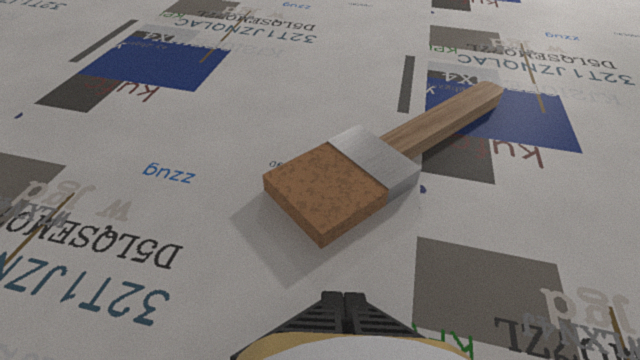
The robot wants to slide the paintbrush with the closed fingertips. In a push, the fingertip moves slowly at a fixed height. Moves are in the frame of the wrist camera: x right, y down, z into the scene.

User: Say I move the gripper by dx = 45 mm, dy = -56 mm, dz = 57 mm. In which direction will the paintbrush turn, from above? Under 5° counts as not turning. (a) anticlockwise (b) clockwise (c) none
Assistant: c

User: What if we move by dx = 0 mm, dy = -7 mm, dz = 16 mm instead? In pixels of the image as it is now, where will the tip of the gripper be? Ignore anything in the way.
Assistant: (340, 277)

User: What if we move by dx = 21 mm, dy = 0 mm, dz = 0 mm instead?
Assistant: (394, 303)
